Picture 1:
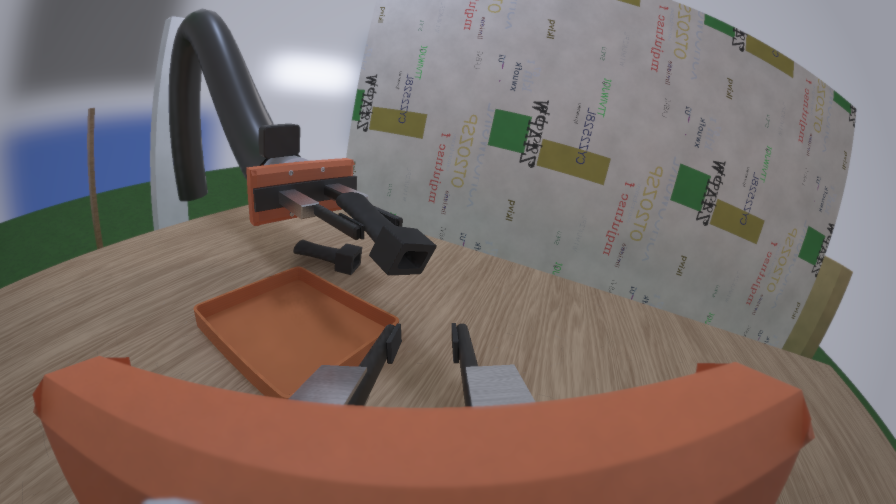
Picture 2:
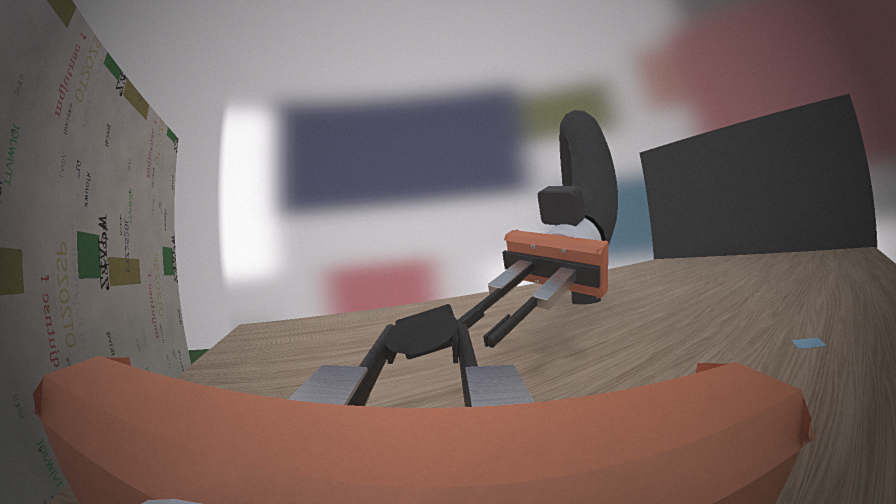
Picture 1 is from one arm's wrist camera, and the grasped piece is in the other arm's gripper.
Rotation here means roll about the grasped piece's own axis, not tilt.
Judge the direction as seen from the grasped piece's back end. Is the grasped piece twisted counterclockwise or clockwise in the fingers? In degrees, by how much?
Counterclockwise, 17°
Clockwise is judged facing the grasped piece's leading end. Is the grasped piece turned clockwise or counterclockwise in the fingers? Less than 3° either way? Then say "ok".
Clockwise
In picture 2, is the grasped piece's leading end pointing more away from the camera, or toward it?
Away
